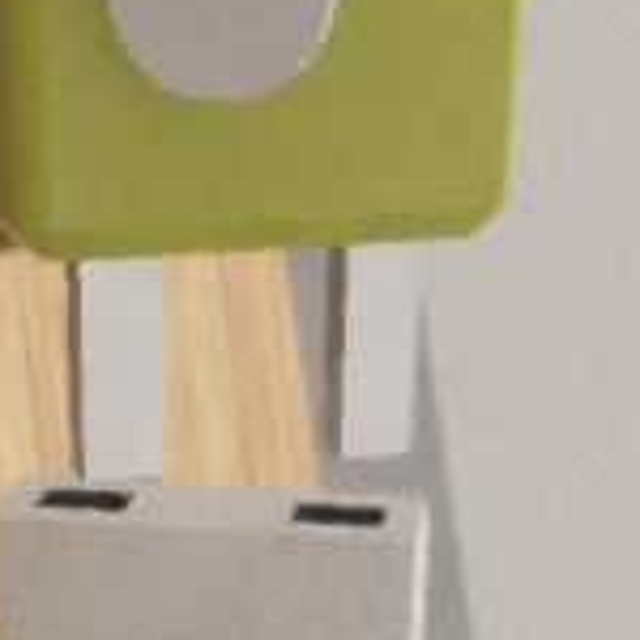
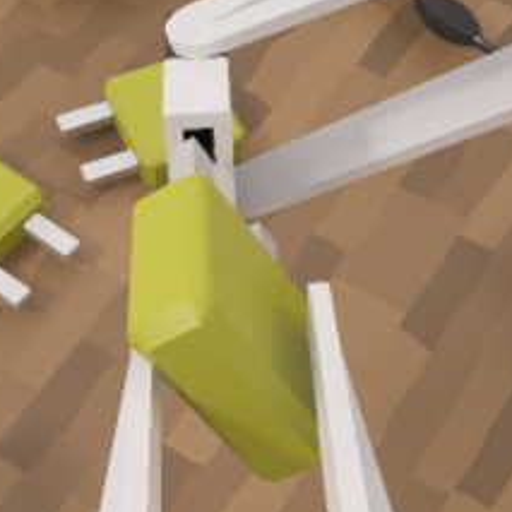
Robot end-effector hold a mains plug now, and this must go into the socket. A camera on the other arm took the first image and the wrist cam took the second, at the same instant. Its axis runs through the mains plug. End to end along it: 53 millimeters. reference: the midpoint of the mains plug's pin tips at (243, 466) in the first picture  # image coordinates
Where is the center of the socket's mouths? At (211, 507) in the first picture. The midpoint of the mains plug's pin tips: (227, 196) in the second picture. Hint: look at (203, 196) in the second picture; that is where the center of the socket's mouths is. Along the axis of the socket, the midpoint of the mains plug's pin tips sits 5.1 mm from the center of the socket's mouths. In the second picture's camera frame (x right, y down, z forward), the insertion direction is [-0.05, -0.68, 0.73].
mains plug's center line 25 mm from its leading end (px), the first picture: (247, 147)
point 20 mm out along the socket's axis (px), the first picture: (212, 268)
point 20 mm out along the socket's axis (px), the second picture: (205, 264)
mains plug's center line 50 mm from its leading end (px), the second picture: (238, 393)
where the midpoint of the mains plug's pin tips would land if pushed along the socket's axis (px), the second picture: (226, 180)
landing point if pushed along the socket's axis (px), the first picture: (242, 525)
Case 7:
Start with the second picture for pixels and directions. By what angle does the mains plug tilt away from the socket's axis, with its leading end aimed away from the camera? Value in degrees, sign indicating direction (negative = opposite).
0
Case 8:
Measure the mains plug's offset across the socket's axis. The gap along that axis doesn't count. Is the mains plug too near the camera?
Yes
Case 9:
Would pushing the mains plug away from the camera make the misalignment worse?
No
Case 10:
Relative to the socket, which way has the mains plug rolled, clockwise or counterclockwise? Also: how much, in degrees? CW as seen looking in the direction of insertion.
counterclockwise, 30°
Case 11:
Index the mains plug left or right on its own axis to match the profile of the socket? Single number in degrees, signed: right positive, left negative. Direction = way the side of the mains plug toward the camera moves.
30
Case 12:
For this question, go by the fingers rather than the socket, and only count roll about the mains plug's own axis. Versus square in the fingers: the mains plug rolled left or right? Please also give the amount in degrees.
left, 30°
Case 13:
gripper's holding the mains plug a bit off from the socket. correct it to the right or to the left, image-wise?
to the left
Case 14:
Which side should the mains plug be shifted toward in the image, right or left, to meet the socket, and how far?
Left, 4.5 mm
